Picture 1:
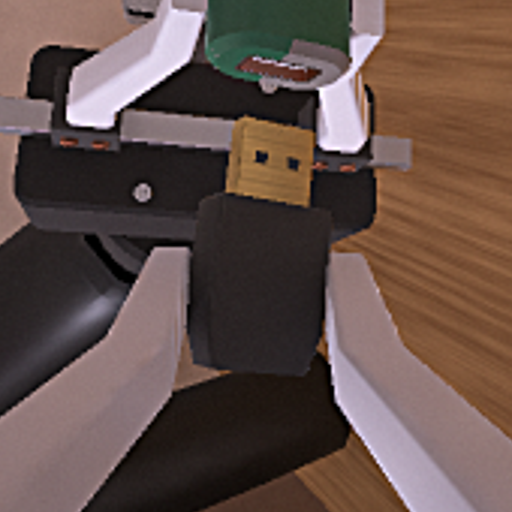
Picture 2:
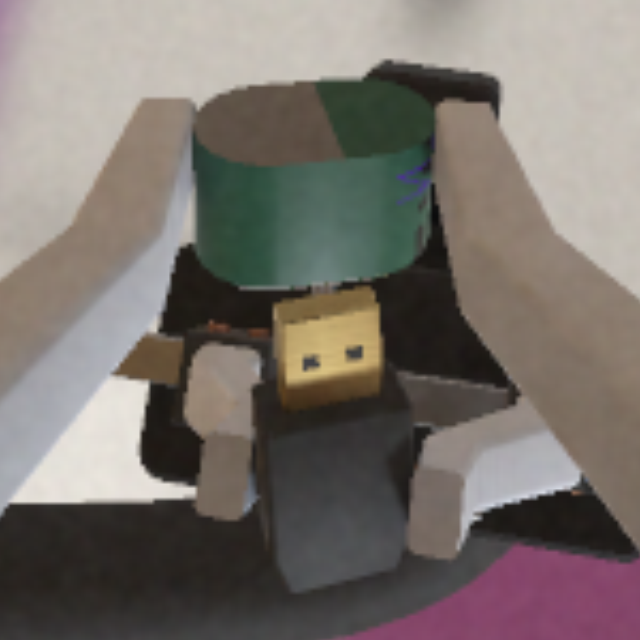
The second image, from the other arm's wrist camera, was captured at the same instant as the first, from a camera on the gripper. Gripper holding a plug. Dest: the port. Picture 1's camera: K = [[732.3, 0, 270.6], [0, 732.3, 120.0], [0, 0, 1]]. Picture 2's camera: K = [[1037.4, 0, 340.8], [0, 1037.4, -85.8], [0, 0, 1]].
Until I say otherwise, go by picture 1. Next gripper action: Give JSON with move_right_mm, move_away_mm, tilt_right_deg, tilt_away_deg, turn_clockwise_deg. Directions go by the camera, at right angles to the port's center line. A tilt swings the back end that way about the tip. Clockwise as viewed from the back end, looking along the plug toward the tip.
{"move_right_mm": 0.6, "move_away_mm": 6.3, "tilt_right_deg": 5, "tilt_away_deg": -6, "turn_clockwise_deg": -1}
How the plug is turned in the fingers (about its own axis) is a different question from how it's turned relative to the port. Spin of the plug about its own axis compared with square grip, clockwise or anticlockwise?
Clockwise
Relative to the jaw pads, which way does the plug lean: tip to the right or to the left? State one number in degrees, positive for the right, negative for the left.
4
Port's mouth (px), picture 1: [279, 69]
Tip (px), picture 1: [274, 126]
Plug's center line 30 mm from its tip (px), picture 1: [253, 330]
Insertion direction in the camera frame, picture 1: [0.01, -0.93, 0.36]
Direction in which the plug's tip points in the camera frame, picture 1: [0.10, -0.96, 0.26]
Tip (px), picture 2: [326, 304]
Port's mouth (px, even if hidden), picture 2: [311, 248]
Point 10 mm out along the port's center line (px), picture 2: [309, 323]
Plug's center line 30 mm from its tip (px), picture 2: [335, 519]
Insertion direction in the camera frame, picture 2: [0.04, -0.94, -0.33]
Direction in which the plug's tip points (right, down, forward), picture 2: [-0.03, -0.97, -0.22]
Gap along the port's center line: 12 mm
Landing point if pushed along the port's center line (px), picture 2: [329, 215]
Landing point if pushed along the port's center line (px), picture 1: [275, 53]
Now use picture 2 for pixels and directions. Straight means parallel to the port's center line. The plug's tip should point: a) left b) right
b
